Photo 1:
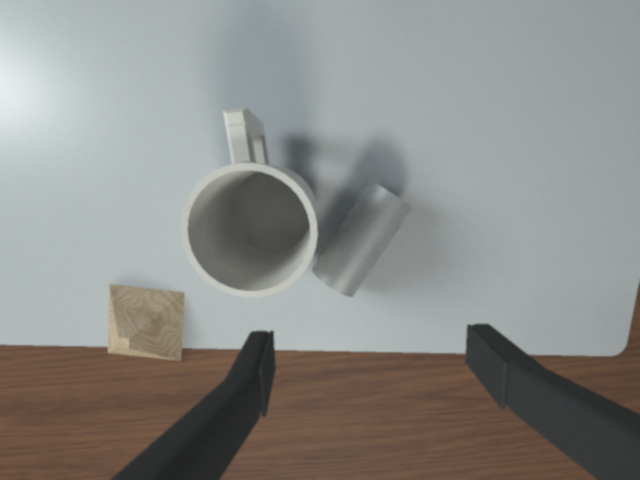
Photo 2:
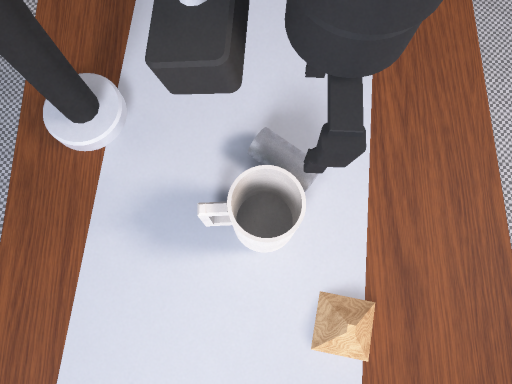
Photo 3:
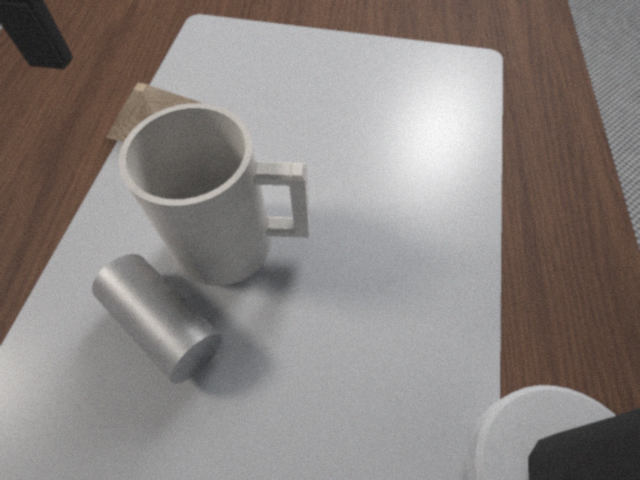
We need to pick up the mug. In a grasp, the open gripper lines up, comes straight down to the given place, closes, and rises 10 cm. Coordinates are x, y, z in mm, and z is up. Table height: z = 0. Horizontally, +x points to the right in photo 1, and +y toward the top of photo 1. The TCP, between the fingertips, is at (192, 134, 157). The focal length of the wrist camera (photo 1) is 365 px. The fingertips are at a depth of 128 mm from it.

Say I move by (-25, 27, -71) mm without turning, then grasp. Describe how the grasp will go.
It's held firmly, and lifts cleanly.

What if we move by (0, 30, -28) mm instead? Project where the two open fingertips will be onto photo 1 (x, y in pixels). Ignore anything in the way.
(280, 248) and (443, 243)

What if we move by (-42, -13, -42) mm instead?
(195, 331) and (338, 327)

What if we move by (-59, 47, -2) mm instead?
(91, 215) and (294, 208)

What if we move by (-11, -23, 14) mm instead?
(238, 437) and (444, 430)
